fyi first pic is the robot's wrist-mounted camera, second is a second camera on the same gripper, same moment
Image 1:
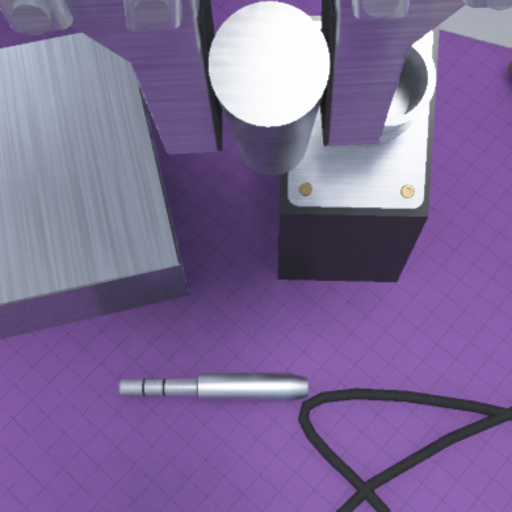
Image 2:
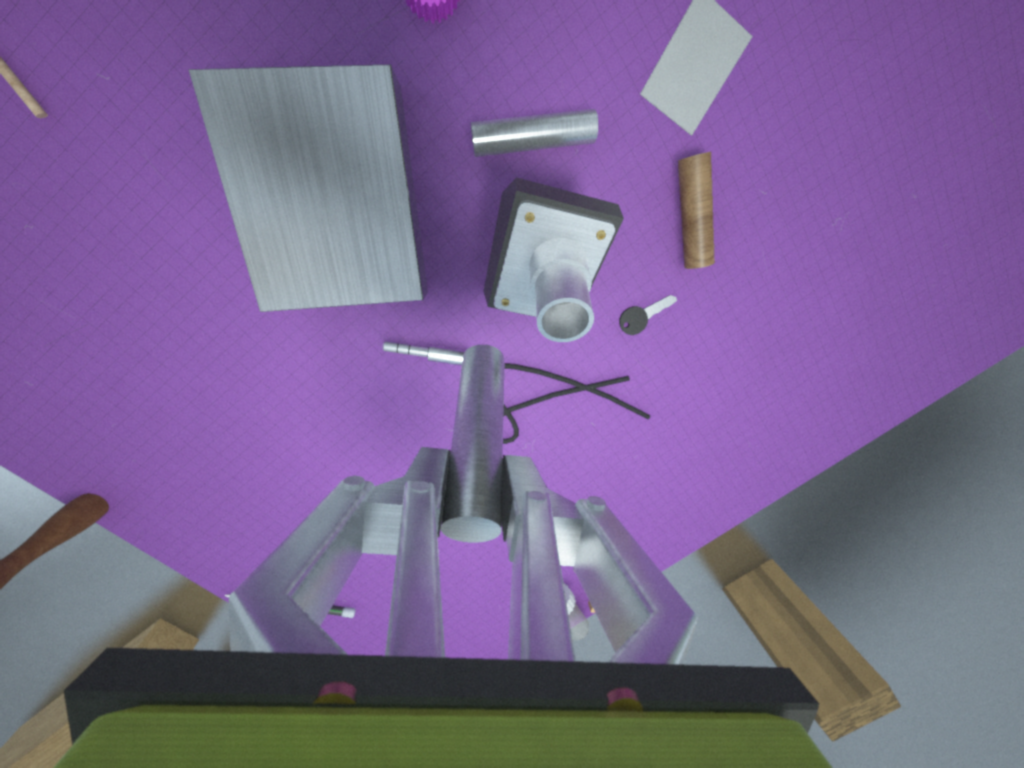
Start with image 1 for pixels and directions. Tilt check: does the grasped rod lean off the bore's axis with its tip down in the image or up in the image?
Down
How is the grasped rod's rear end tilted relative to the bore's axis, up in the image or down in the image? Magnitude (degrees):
Up, 3°
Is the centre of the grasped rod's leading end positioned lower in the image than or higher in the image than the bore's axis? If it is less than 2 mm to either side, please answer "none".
Lower
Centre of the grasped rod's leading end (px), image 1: (273, 139)
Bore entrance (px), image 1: (390, 79)
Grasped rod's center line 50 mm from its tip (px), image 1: (270, 94)
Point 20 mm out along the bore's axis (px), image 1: (405, 62)
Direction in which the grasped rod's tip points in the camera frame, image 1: [0.02, -0.11, 0.99]
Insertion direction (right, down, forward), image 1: [0.01, -0.16, 0.99]
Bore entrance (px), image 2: (565, 321)
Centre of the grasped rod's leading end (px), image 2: (483, 360)
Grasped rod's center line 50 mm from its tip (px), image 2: (475, 469)
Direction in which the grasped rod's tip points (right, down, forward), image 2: [0.00, -0.72, 0.69]
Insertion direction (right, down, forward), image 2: [0.01, -0.76, 0.65]
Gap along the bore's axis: 13.0 mm
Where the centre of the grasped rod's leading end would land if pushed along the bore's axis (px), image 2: (485, 338)
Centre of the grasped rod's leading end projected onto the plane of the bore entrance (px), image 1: (273, 144)
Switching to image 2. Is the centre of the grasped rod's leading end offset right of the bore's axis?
No
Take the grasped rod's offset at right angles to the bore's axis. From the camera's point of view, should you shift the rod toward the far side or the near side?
The near side
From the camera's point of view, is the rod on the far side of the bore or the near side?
The far side
